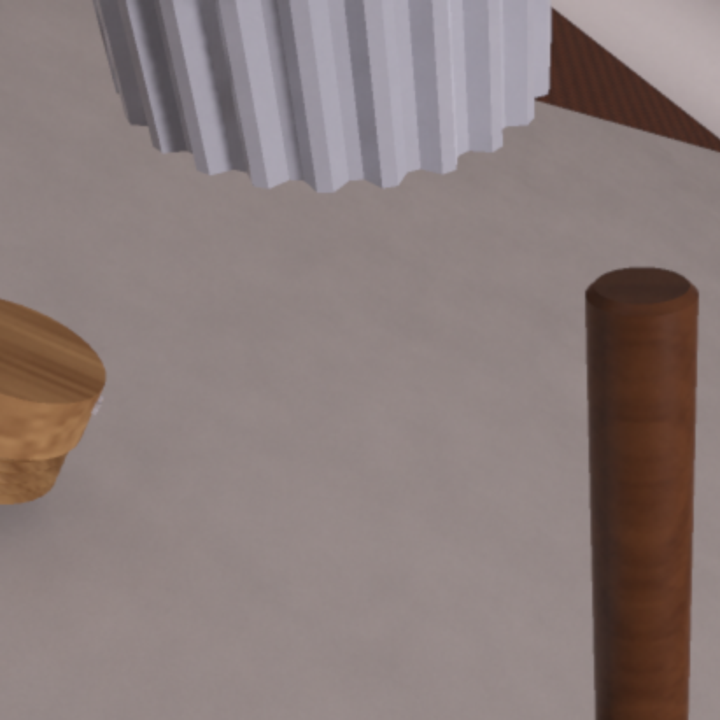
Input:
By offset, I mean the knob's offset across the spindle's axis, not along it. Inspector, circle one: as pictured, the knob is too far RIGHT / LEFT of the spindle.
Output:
Left

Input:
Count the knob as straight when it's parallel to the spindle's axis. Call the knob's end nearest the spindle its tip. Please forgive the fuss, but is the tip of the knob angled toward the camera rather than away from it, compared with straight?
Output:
No

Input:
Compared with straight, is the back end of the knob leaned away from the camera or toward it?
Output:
Toward the camera

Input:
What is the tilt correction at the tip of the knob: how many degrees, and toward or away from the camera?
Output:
17° toward the camera

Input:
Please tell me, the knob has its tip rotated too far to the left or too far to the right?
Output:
Too far to the left.
